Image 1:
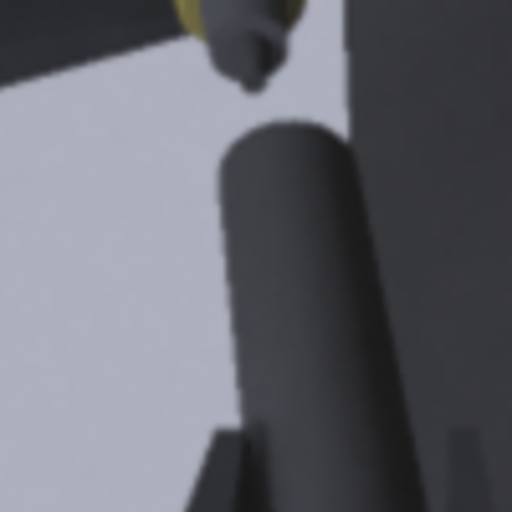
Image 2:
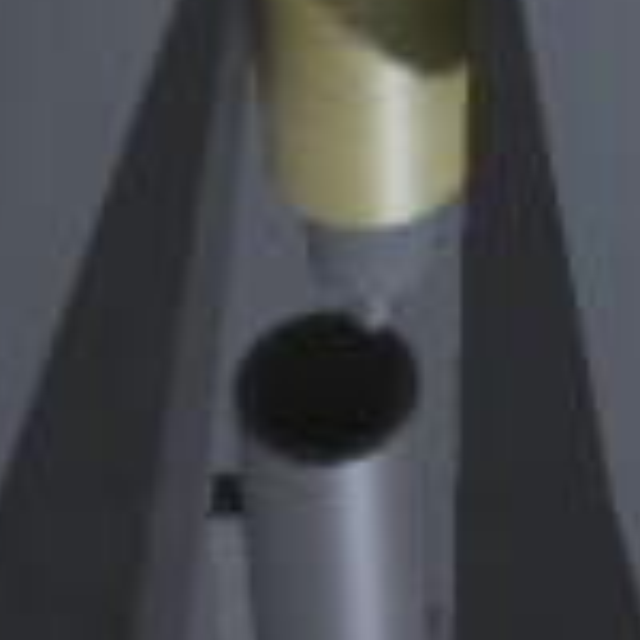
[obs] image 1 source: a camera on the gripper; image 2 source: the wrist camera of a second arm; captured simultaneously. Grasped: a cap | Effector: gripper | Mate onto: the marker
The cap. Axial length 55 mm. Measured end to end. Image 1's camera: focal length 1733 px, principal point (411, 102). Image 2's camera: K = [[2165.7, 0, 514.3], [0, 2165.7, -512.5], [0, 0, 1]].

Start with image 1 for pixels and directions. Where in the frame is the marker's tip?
(253, 83)

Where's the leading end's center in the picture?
(287, 174)

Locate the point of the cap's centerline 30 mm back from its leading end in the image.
(322, 406)

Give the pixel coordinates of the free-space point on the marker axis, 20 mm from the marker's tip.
(271, 217)

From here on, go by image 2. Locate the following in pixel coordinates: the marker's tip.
(372, 312)

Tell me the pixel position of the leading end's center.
(326, 383)

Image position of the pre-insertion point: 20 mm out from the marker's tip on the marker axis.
(379, 508)

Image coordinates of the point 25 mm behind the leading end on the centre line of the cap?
(340, 610)

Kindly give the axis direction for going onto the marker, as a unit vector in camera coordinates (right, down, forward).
[0.01, -0.88, -0.47]

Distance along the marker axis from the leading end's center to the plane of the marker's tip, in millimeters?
9.8 mm

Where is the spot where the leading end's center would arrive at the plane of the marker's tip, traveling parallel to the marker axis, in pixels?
(321, 284)

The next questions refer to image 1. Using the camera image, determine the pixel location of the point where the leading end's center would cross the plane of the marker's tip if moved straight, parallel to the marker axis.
(278, 112)

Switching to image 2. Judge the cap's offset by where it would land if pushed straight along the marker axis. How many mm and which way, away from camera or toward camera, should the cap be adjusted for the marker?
2.6 mm toward the camera.

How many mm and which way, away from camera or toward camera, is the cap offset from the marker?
2.6 mm away from the camera.

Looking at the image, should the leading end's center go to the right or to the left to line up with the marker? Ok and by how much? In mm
Right, 3.3 mm

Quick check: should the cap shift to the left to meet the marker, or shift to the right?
It should shift to the right.
